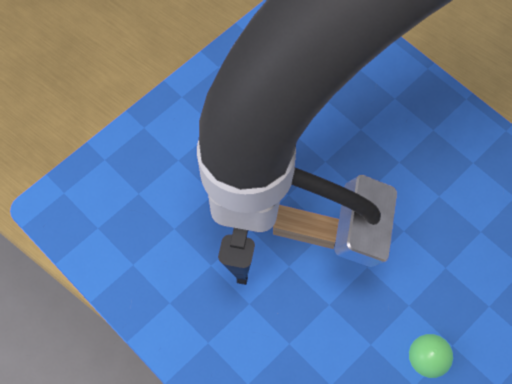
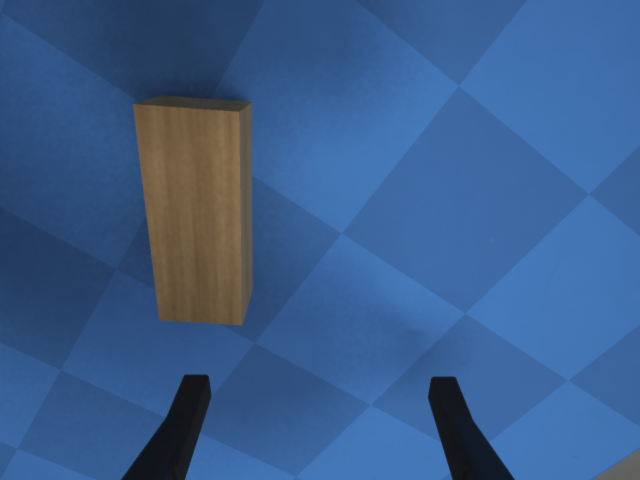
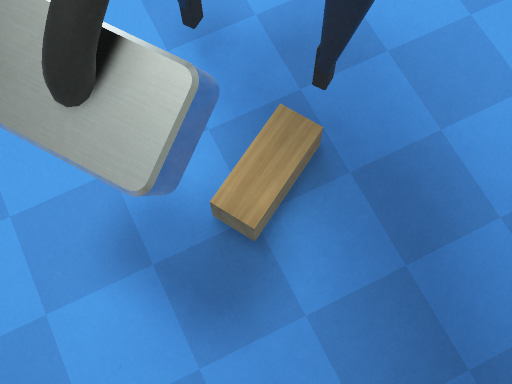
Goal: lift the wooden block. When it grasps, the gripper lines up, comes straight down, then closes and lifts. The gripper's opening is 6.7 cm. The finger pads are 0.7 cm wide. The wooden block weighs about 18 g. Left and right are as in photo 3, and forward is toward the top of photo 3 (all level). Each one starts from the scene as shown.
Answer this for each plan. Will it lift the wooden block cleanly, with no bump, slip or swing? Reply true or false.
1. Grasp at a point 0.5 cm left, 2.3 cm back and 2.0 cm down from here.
false
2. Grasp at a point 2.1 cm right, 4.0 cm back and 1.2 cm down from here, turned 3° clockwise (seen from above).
true
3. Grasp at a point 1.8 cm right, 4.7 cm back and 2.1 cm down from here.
true
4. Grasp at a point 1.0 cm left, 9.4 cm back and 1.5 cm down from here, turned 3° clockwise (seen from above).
false
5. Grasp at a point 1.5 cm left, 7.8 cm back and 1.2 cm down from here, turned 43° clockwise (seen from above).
false
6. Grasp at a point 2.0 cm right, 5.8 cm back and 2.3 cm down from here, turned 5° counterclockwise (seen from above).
true
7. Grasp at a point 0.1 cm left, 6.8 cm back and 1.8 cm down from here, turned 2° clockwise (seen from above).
true
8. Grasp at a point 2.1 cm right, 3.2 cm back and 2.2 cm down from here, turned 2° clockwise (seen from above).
true
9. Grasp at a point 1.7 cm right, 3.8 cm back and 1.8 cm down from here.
true
